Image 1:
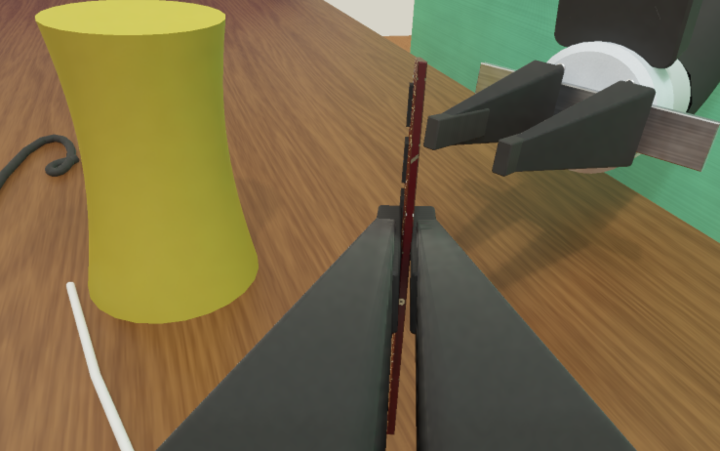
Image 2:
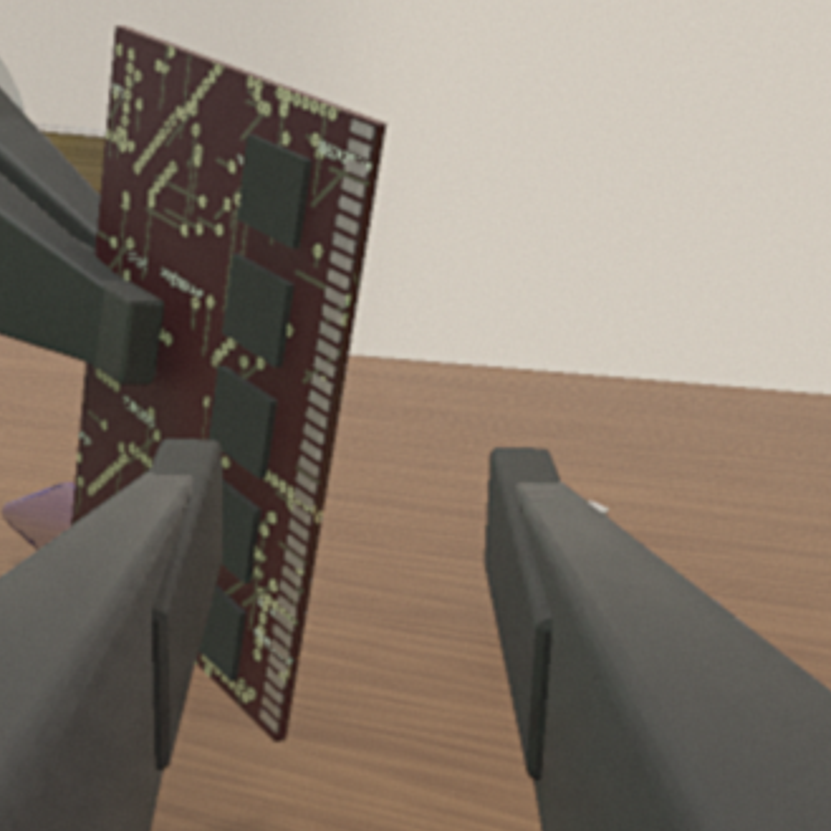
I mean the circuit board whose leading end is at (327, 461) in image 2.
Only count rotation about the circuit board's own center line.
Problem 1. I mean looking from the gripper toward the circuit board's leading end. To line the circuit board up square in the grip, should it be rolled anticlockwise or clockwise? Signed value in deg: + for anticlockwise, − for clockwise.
+3
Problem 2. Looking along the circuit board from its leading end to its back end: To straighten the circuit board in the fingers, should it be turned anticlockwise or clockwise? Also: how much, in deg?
clockwise, 3°
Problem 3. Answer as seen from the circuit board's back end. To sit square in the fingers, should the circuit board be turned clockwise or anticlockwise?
anticlockwise
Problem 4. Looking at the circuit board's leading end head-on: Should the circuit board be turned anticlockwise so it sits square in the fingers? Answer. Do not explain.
no
